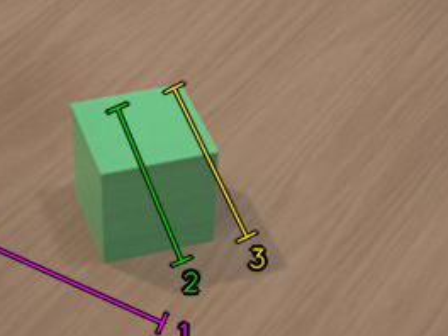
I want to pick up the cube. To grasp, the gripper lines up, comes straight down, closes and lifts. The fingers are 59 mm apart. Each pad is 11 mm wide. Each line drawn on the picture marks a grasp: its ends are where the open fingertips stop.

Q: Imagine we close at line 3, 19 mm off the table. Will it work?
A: Yes.
